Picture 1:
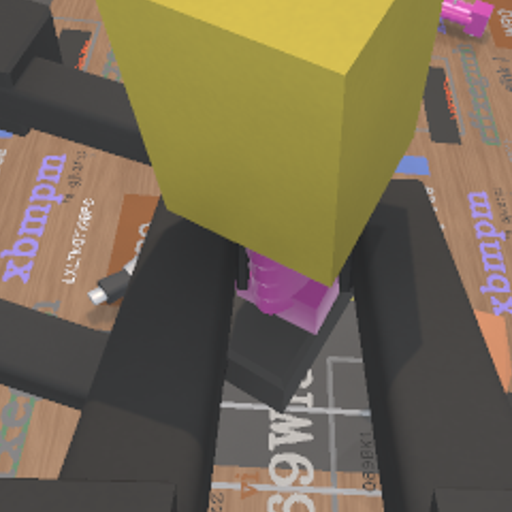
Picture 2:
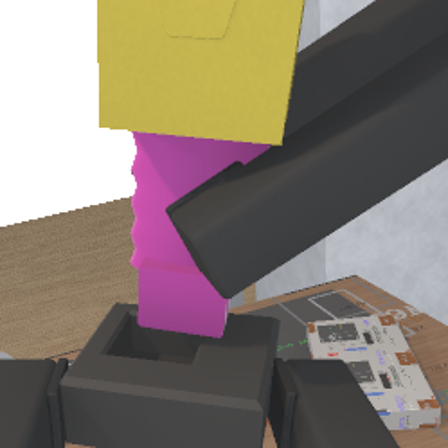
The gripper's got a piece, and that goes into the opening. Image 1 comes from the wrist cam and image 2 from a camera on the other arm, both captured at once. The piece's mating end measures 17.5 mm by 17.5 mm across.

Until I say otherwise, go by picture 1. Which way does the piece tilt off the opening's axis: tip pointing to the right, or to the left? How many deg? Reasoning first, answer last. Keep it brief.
Tip at (297, 280)
50 mm back along its center line: (292, 129)
If it were straight, that would be at (310, 114)
The difference has a component of 16.8 px to the left
At about 7.07 px/mm, that's 16.8 / 7.07 = 2.4 mm
Its tail end leans asin(2.4 / 50) = 3° that way, so its tip points to the right
Answer: 3 degrees right

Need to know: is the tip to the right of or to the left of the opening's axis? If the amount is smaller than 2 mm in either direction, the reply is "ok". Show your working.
Tip at (297, 280), opening at (284, 256)
Gap along the axis ≈ 3.0 mm
Pushed straight in, it lands at (296, 287)
Its miss has a component of 13.5 px to the right
Scale that way ≈ 4.8 px/mm
Offset = 13.5 / 4.8 = 2.8 mm
Answer: Right

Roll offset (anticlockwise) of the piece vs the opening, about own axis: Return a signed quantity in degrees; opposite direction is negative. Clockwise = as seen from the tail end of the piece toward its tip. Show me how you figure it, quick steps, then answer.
Across its tip, its midline runs from (261, 262) to (334, 298)
Matched to the opening, that would run from (262, 261) to (333, 299)
So it's rolled about 2° anticlockwise
Answer: 2

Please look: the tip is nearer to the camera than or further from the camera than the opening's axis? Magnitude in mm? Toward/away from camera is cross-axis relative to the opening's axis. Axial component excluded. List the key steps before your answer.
Picture 1: tip at (297, 280), opening at (284, 256)
Picture 2: tip at (187, 312), opening at (158, 335)
Let g be the gap along the axis, d the offset away from picture 1's camera, and s the offset to the right in picture 1
s ≈ 2.8 mm
In picture 1 it looks -4.6 mm out along the axis: 0.5 g + 0.87 d - 0.02 s = -4.6
In picture 2 it looks 4.7 mm out along the axis: 0.87 g - 0.1 d + 0.49 s = 4.7
Solving: g = 3.0 mm, d = -7.0 mm
Answer: 7.0 mm nearer

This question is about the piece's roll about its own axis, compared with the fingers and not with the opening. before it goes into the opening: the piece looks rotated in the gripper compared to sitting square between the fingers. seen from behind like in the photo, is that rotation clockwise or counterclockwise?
clockwise

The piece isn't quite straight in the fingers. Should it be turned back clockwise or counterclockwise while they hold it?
It should be turned back counterclockwise, 28 degrees.

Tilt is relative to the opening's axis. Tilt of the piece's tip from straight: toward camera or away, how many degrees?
Away, 3°
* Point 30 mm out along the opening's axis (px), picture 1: (288, 171)
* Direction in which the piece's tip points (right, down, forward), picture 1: [0.03, 0.53, 0.85]
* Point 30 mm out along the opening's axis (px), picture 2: (154, 193)
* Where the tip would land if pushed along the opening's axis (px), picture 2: (187, 324)

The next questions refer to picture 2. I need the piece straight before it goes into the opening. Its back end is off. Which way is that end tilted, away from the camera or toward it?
Toward the camera.
